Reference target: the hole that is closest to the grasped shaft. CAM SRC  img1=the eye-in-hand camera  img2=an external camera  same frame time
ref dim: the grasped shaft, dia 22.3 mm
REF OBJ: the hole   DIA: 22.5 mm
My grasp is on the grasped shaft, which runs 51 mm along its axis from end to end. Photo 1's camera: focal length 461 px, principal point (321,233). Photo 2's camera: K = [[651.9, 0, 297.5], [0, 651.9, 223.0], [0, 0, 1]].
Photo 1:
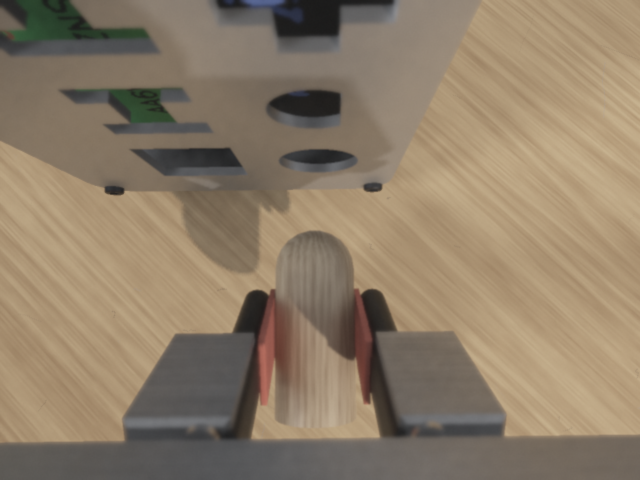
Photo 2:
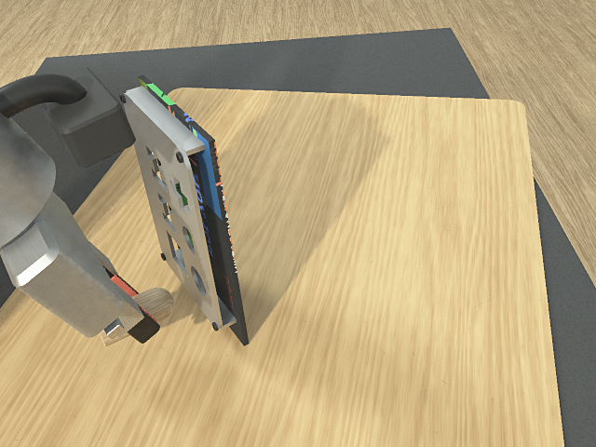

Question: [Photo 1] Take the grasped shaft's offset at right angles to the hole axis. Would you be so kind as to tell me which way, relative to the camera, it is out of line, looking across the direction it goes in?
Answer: Away from the camera
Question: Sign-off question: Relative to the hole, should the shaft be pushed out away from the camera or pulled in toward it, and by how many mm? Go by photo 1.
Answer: In toward the camera, 4.7 mm
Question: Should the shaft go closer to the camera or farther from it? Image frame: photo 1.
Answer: Closer
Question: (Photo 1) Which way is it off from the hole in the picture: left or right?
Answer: Left
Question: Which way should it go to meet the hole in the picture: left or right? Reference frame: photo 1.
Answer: Right
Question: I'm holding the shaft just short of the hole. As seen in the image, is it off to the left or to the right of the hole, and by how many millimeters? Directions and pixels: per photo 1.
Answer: To the left, 1.2 mm
